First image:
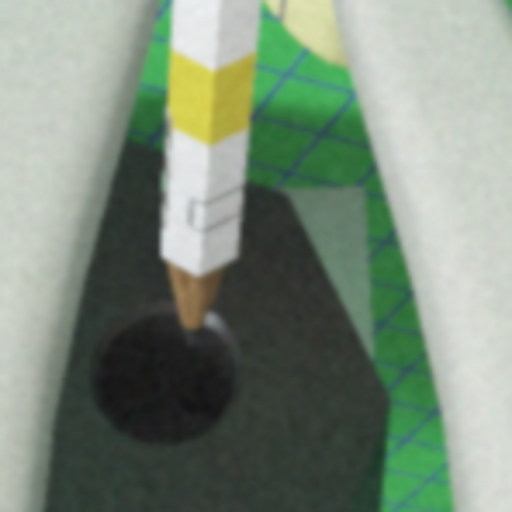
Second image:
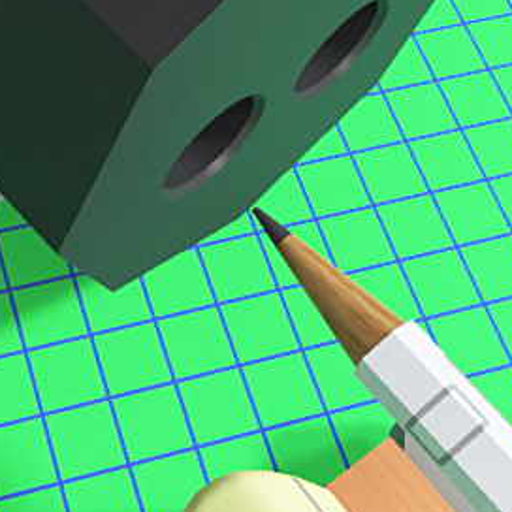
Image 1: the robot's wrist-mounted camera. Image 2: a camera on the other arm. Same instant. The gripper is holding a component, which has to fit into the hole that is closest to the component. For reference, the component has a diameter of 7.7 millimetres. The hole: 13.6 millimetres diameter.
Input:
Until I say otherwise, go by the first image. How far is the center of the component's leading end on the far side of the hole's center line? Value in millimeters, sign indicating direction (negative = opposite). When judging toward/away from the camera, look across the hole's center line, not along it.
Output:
-1.9

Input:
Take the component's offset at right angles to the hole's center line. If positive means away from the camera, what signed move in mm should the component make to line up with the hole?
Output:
+1.9 mm
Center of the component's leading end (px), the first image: (191, 343)
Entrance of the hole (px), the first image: (166, 371)
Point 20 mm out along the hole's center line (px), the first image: (160, 261)
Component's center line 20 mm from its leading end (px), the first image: (199, 227)
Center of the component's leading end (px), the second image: (254, 208)
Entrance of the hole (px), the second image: (213, 148)
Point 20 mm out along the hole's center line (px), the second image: (352, 281)
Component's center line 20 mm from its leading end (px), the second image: (393, 359)
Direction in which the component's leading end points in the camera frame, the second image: [-0.60, -0.69, 0.40]
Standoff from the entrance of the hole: 8.4 mm
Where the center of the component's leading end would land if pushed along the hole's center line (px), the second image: (197, 153)
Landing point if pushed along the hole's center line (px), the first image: (193, 386)
